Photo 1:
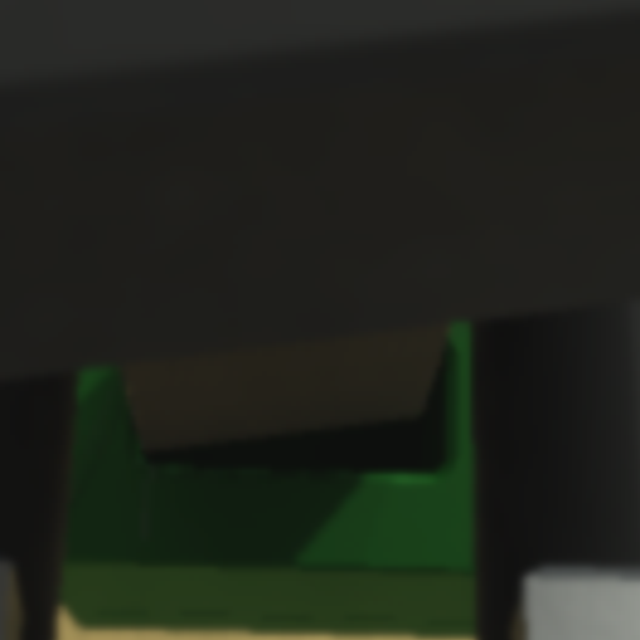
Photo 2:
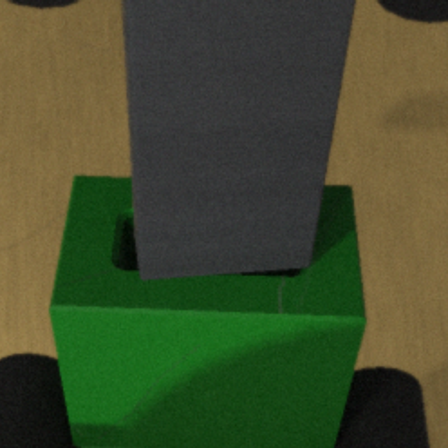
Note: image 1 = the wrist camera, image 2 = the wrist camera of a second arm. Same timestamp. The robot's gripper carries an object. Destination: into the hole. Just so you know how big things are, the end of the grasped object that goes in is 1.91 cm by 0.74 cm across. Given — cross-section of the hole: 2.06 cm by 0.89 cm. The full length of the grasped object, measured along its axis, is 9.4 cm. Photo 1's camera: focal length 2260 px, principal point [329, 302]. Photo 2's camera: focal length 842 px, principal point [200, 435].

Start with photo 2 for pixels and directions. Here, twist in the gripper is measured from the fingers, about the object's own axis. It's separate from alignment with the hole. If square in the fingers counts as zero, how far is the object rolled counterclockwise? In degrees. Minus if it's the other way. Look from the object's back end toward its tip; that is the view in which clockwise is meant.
+9
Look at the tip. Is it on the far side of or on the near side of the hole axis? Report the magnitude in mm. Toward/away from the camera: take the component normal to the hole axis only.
1.5 mm to the near side
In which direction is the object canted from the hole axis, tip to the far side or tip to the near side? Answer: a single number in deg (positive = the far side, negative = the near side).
0
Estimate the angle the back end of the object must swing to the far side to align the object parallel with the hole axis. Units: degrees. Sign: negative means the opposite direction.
0
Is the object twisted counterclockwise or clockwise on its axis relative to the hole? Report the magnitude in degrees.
9 deg counterclockwise
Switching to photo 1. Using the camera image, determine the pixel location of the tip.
[275, 379]
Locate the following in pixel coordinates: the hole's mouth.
[294, 402]
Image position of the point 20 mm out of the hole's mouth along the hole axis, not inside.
[299, 330]
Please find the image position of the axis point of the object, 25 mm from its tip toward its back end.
[279, 282]
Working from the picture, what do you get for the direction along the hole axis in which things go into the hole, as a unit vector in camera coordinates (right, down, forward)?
[-0.03, 0.25, 0.97]
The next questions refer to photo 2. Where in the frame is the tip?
[221, 250]
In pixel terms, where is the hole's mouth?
[210, 241]
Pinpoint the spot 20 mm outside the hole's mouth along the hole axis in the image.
[216, 79]
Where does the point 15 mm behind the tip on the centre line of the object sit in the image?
[228, 134]
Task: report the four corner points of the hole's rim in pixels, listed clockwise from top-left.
[123, 211], [299, 218], [302, 273], [116, 265]
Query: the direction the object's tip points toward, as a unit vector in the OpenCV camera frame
[-0.02, 0.57, 0.82]
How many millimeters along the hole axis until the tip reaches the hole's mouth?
0.1 mm
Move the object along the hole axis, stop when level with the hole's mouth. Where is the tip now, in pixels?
[221, 251]
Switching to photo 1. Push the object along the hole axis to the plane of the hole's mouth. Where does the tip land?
[275, 379]
